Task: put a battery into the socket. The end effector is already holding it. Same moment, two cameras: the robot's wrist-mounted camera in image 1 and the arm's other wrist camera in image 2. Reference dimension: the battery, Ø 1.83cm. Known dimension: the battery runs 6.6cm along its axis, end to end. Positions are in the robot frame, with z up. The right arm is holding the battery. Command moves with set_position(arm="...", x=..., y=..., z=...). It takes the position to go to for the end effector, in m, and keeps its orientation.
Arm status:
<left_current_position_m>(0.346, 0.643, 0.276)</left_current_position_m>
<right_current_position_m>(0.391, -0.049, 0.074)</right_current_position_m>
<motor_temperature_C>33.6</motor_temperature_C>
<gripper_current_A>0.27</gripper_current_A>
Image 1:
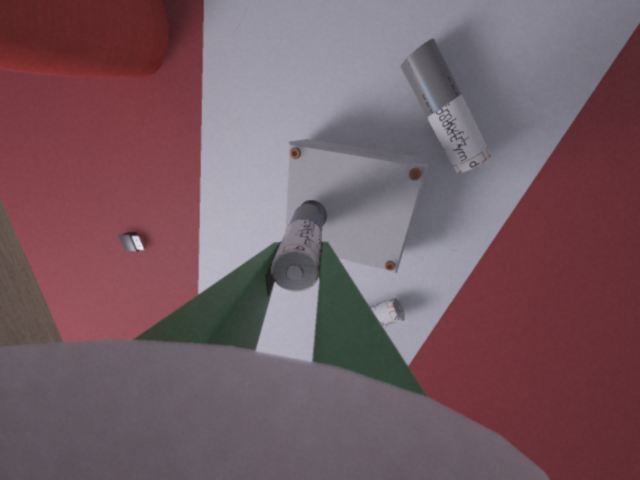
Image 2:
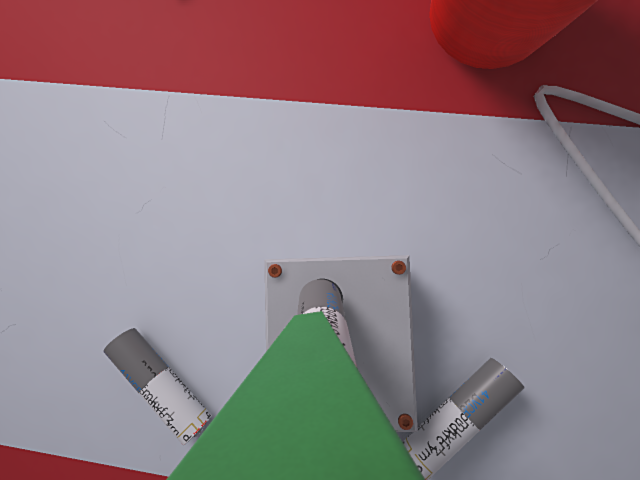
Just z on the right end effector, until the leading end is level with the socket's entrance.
set_position(arm="right", x=0.391, y=-0.049, z=0.068)

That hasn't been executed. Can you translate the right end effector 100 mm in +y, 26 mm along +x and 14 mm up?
set_position(arm="right", x=0.417, y=0.051, z=0.088)
